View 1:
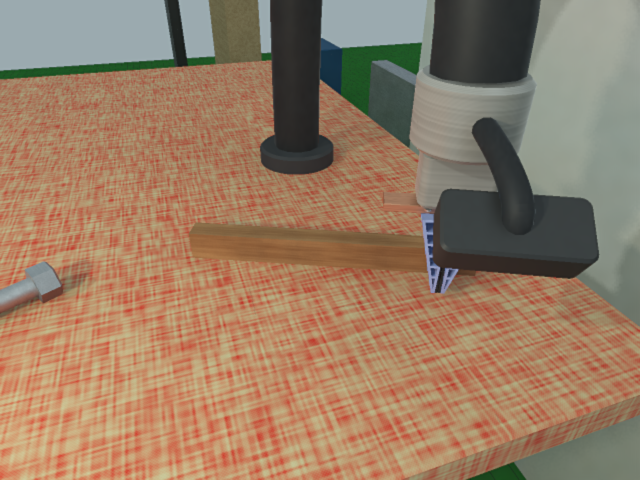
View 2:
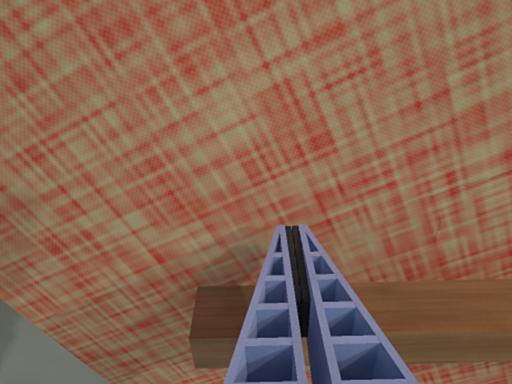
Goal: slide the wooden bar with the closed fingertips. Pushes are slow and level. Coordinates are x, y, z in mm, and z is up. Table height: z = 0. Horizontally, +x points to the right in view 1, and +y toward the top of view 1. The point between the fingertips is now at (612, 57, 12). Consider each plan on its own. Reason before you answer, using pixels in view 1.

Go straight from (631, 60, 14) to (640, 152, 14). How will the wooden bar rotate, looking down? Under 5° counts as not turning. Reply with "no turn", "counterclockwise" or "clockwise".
Center of mass: (331, 248)
Path: (460, 282) to (445, 219)
Looking along the push, its line passes 101 mm right of the center of mass.
Pushing on the right turns it counterclockwise.
Answer: counterclockwise

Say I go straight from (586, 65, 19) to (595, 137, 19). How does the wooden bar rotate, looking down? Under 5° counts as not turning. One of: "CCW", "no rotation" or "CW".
Center of mass: (331, 248)
Path: (400, 272) to (399, 223)
Looking along the push, its line passes 57 mm right of the center of mass.
Pushing on the right turns it counterclockwise.
Answer: CCW
